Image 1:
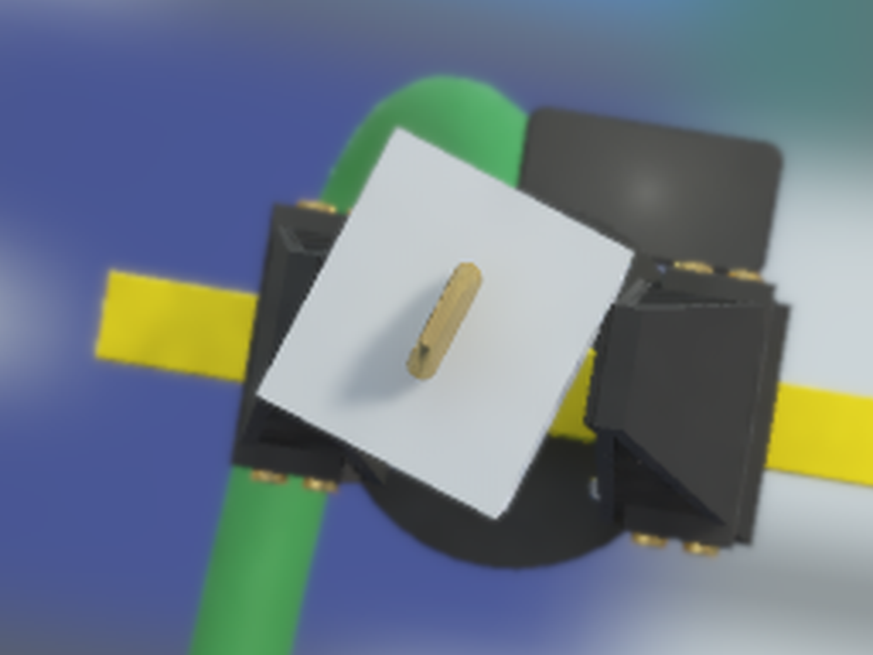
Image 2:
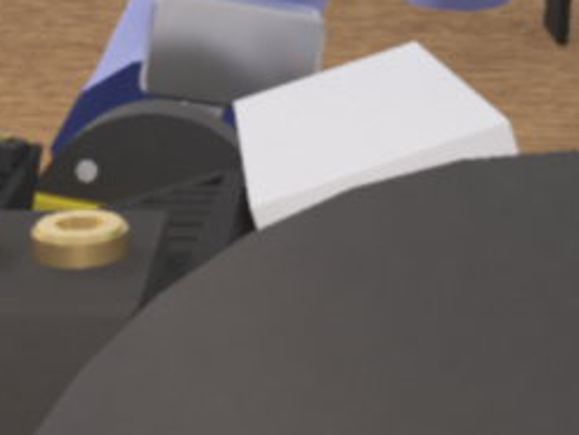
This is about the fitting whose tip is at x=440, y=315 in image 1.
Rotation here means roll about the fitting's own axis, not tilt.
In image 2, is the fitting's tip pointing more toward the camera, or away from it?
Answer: away
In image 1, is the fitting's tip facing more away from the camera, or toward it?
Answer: toward
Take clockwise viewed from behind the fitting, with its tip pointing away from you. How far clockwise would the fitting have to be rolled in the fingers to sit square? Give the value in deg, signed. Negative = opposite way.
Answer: 18
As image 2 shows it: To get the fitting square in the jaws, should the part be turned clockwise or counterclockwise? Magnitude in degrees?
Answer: 18 deg clockwise
